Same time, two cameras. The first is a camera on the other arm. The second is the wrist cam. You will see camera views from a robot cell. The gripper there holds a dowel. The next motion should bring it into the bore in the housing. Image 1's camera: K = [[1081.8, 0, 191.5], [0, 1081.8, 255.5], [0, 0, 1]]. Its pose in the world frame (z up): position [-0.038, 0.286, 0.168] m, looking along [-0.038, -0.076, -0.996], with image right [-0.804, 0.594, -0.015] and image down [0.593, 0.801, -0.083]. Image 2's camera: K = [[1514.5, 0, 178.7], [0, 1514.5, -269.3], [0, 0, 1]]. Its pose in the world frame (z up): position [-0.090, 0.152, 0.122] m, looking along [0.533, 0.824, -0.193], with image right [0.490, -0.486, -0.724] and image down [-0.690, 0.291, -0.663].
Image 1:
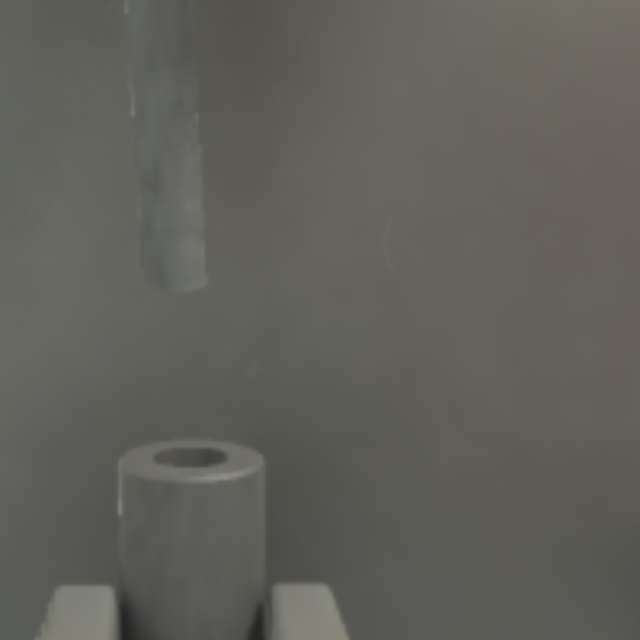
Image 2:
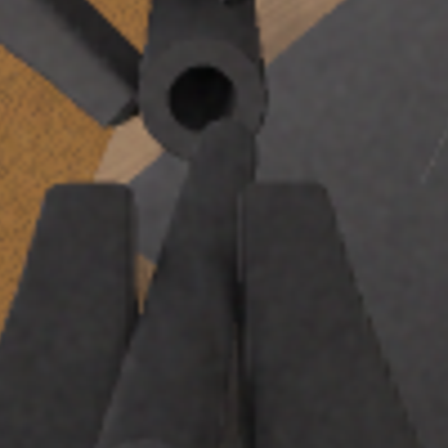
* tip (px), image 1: (174, 285)
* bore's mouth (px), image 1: (191, 457)
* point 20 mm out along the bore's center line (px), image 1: (190, 247)
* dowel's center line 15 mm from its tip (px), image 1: (165, 127)
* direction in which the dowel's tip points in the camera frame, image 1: [0.05, 0.98, 0.21]
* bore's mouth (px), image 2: (202, 99)
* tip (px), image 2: (226, 151)
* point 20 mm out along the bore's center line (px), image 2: (202, 165)
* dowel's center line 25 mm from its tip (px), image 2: (210, 221)
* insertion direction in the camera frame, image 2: [0.02, -0.06, 1.00]
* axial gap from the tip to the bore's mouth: 16.3 mm
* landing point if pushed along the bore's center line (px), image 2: (224, 98)
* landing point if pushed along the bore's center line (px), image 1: (175, 452)
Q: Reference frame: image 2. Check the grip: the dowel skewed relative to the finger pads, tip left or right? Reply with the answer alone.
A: right
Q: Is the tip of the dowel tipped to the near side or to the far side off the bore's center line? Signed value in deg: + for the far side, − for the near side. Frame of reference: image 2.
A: 7
